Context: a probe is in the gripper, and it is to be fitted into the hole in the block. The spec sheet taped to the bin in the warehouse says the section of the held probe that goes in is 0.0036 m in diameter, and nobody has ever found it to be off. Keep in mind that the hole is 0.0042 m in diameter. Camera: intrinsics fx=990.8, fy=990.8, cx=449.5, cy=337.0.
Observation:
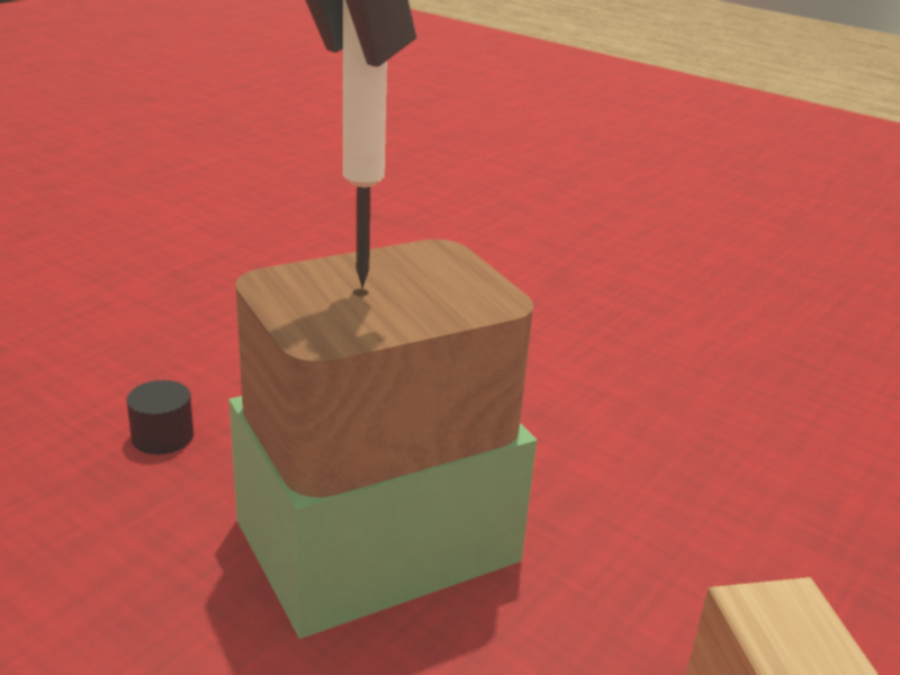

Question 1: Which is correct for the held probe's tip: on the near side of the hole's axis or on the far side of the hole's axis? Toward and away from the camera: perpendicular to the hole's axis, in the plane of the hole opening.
Far side

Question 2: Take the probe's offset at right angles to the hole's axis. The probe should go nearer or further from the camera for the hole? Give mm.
Nearer, 2.7 mm.

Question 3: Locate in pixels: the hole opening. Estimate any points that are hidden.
(360, 292)

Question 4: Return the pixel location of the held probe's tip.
(362, 287)

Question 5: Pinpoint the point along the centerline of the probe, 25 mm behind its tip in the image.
(363, 198)

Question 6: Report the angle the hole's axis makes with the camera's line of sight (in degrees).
62°

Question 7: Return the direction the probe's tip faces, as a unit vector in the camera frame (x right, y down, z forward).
[-0.05, 0.87, 0.50]

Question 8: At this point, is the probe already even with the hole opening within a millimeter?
Yes

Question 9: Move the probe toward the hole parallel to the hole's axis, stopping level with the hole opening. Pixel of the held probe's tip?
(362, 287)
